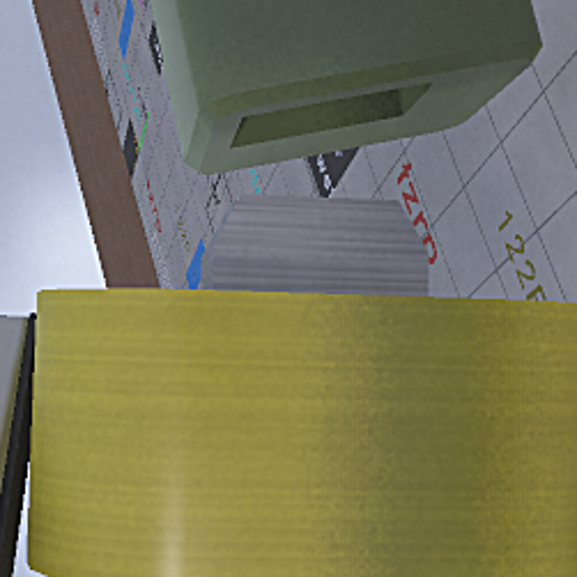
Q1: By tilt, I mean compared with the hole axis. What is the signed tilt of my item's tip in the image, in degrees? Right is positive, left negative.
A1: 14°

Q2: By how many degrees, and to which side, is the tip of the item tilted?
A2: 14° to the right

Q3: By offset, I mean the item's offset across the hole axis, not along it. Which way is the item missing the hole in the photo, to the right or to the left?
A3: It's missing it to the left.

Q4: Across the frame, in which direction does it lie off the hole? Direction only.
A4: left

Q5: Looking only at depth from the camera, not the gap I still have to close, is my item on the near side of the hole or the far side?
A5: It's on the near side.

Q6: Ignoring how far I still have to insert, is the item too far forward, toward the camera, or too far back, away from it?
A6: It's too far forward.

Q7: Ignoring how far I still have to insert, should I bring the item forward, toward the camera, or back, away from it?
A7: I should bring it back.
